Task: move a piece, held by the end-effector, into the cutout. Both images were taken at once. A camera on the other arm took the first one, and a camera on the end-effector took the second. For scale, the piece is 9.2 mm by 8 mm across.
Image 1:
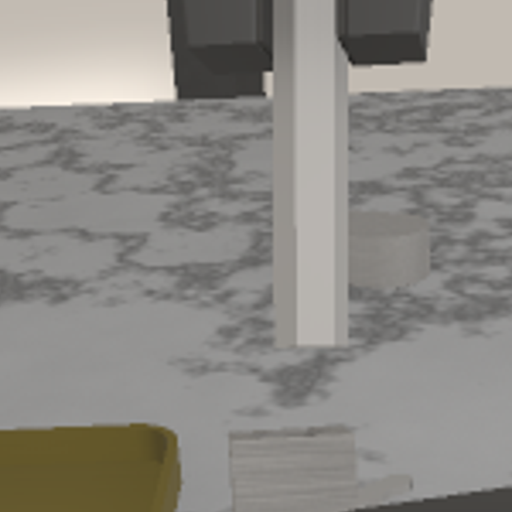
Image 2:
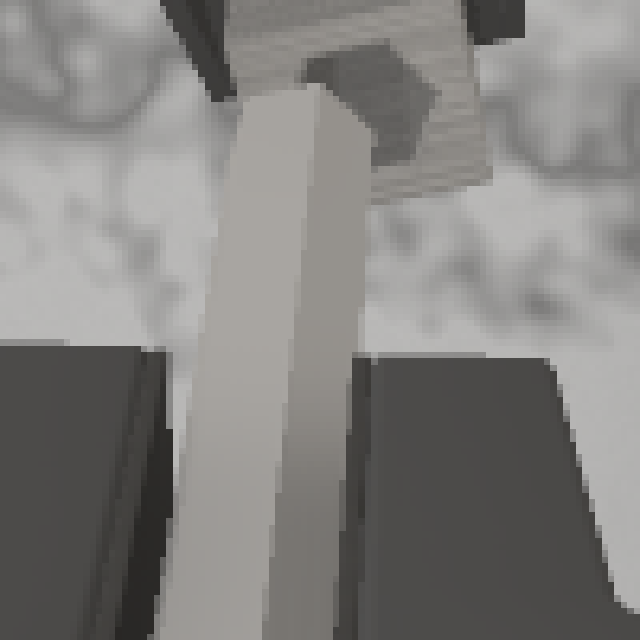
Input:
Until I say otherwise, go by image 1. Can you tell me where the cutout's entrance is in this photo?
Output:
(288, 433)

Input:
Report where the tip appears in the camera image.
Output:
(311, 347)

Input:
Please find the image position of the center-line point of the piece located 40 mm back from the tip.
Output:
(310, 20)

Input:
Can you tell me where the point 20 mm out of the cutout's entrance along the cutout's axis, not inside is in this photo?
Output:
(279, 274)

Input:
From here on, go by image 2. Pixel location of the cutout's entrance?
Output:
(361, 114)

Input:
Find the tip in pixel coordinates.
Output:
(300, 147)

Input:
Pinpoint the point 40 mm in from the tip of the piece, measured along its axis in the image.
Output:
(254, 549)

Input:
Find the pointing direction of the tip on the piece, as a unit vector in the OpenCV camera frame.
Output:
[0.05, -0.58, 0.82]

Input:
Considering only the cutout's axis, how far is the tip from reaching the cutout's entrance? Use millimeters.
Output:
10.7 mm

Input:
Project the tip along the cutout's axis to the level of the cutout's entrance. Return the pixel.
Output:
(300, 74)

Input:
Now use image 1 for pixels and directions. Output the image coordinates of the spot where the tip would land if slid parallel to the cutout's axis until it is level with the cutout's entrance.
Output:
(316, 433)

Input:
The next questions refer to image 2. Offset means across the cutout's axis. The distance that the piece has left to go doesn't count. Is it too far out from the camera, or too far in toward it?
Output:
Too far in toward the camera, 2.9 mm.

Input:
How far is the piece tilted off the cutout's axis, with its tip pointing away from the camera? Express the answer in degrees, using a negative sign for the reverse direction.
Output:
-2

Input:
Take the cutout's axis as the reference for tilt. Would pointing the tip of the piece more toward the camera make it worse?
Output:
Yes

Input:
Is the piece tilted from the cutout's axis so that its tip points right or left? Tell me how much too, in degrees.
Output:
Right, 3°

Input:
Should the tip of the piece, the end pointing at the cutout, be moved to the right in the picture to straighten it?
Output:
No
